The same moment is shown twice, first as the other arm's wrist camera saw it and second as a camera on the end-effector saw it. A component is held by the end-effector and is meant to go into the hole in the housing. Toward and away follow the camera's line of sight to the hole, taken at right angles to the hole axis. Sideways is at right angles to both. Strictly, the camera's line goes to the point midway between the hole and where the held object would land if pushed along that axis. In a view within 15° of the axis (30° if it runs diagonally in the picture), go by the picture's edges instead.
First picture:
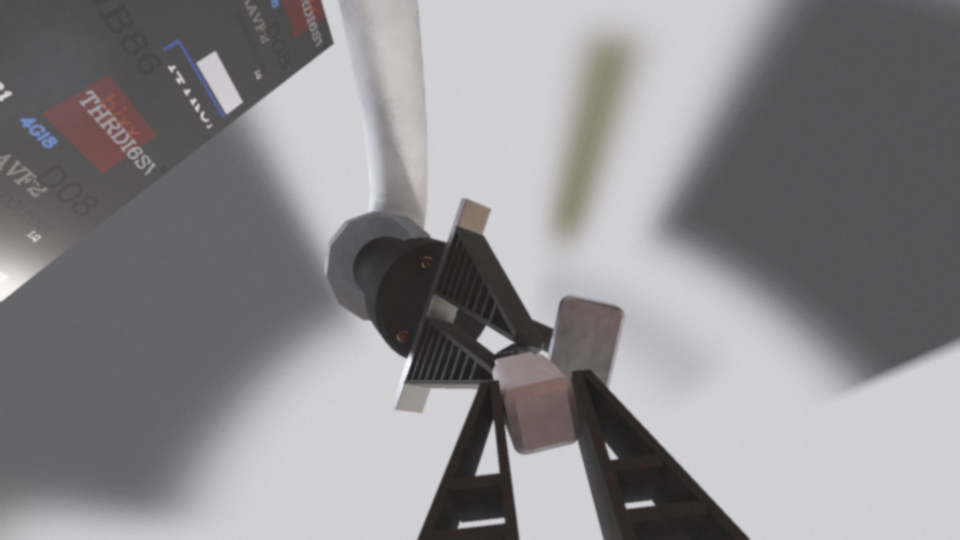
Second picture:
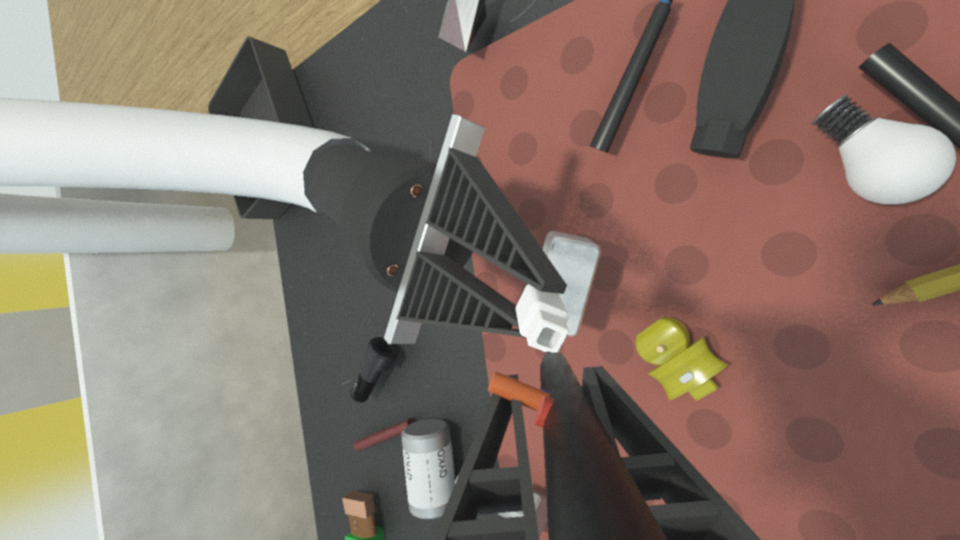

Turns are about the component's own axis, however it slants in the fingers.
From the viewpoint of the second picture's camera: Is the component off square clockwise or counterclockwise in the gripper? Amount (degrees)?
28 degrees clockwise
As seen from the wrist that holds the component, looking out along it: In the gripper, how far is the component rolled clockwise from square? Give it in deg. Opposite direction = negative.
28
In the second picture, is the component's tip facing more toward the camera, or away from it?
away
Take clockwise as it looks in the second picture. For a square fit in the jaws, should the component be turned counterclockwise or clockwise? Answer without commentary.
counterclockwise
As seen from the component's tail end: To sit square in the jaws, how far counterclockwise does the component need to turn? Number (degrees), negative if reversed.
28
